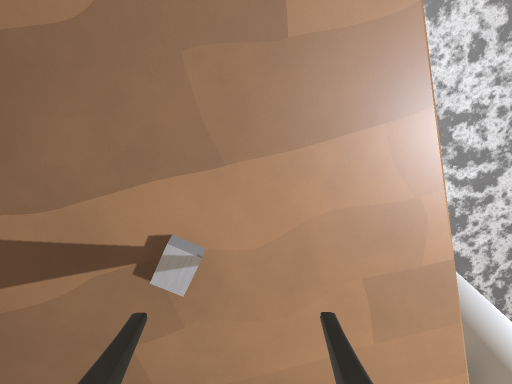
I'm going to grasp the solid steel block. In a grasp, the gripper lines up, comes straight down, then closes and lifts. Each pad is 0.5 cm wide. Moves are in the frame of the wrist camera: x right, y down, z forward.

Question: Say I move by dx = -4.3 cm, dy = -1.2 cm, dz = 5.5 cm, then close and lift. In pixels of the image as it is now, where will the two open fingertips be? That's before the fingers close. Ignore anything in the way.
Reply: [108, 260] and [229, 259]

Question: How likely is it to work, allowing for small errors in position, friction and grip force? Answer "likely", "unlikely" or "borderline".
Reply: likely

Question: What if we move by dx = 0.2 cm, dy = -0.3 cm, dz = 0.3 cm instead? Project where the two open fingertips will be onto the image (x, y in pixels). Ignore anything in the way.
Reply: [154, 306] and [323, 305]

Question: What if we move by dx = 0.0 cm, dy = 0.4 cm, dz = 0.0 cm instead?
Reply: [147, 325] and [320, 324]

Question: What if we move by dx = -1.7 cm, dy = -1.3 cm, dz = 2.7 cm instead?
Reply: [131, 271] and [275, 270]

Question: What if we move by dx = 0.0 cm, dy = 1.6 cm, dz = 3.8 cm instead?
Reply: [171, 317] and [305, 317]

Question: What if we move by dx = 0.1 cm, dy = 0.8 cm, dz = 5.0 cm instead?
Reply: [178, 295] and [303, 295]

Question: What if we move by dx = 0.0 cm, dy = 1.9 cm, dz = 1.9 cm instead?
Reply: [160, 340] and [312, 339]

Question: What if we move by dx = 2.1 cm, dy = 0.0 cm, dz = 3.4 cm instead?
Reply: [208, 290] and [346, 290]

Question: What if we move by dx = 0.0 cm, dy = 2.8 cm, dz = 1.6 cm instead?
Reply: [158, 361] and [313, 361]
